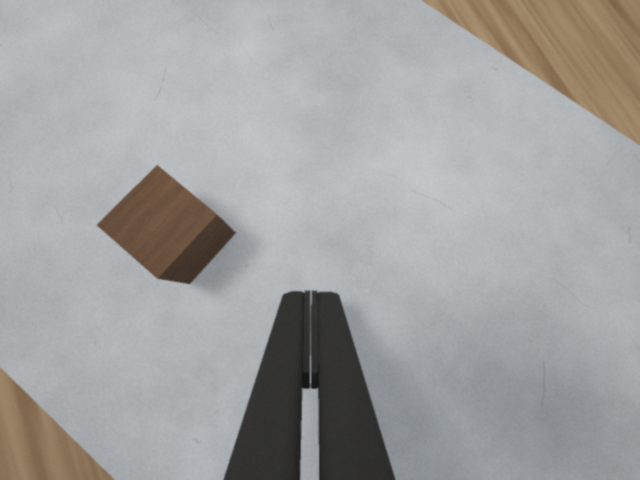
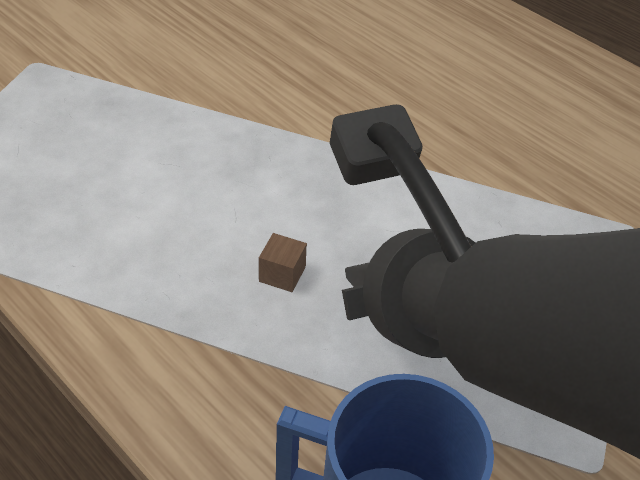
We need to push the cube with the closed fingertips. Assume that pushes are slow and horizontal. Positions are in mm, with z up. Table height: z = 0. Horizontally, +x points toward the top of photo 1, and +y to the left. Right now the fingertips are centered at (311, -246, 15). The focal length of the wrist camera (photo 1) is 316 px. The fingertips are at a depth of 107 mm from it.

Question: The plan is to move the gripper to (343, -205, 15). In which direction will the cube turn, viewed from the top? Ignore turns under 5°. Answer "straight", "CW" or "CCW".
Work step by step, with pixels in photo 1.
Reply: The push goes from (310, 298) to (196, 207).
In photo 1, it goes mostly left.
The center of mass is at (174, 229).
The push's line passes above the center of mass.
Pushing left, above the center of mass, turns it counterclockwise.
Answer: CCW

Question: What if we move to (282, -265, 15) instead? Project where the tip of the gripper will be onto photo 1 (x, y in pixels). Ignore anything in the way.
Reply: (370, 391)

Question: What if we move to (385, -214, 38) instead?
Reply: (211, 57)

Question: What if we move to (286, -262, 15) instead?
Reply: (362, 379)

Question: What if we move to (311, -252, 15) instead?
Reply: (330, 298)

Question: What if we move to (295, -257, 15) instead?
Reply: (345, 347)
